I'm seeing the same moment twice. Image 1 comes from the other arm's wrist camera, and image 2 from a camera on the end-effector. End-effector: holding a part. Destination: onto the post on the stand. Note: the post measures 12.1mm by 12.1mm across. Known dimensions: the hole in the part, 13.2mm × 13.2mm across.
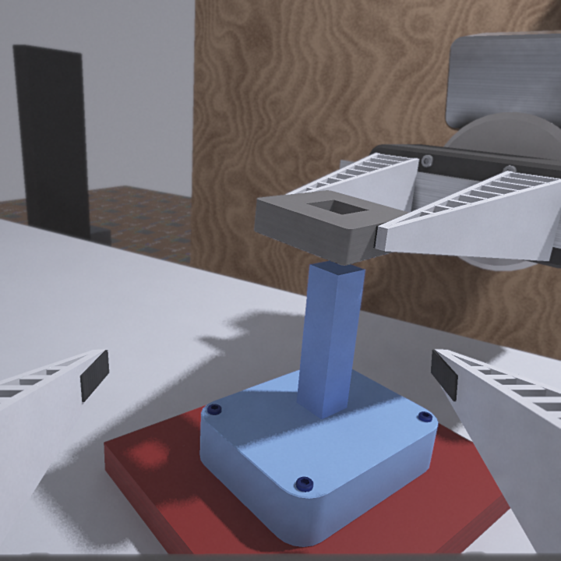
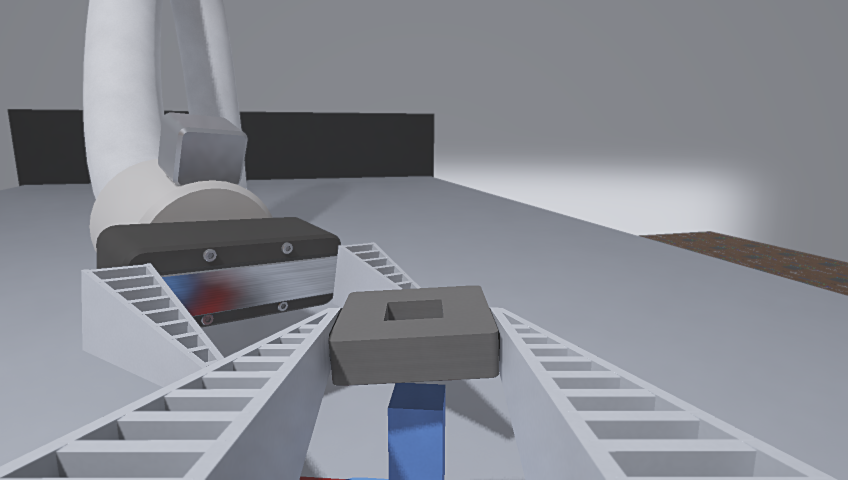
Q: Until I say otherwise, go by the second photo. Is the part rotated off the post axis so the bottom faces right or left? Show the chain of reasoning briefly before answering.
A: Bottom at (416, 349)
10 mm back along its center line: (414, 308)
If it were straight, that would be at (416, 308)
The difference has a component of 2.5 px left
At about 4.33 px/mm, that's 2.5 / 4.33 = 0.6 mm
Its top leans asin(0.6 / 10) = 3° that way, so its bottom points right
=> Right
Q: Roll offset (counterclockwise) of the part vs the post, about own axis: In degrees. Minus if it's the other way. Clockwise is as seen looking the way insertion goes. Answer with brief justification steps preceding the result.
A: Across its bottom, its midline runs from (343, 353) to (489, 345)
Matched to the post, that would run from (344, 350) to (490, 348)
So it's rolled about 5° counterclockwise
=> 5
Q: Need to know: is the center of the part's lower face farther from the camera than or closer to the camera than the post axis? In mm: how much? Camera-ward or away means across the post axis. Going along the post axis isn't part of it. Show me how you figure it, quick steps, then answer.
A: The second photo: bottom at (416, 349), post at (417, 395)
The first photo: bottom at (332, 238), post at (337, 266)
Let g be the gap along the axis, d the offset away from the second photo's camera, and s the offset to the right in the second photo
s ≈ -0.3 mm
In the second photo it looks 10.5 mm out along the axis: 0.88 g + 0.47 d = 10.5
In the first photo it looks 8.1 mm out along the axis: 0.96 g - 0.23 d + 0.17 s = 8.1
Solving: g = 9.6 mm, d = 4.4 mm
=> Farther, 4.4 mm
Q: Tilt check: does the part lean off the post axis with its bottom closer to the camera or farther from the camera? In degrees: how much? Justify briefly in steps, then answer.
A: If it were straight, the part would be seen about 67° from end-on
It's seen about 67° from end-on
Its top leans 67 - 67 = 0°
=> 0 degrees
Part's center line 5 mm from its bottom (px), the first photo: (335, 222)
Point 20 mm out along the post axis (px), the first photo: (344, 202)
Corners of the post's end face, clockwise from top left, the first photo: (309, 264), (336, 259), (365, 269), (338, 275)
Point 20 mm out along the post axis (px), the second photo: (417, 313)
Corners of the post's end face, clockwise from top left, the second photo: (395, 382), (445, 384), (442, 410), (387, 408)
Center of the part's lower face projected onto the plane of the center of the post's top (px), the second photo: (416, 386)
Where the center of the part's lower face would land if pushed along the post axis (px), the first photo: (329, 269)
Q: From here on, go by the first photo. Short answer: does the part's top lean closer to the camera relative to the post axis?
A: Yes
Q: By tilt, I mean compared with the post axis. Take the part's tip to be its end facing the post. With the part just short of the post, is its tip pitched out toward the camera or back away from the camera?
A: Back away from the camera
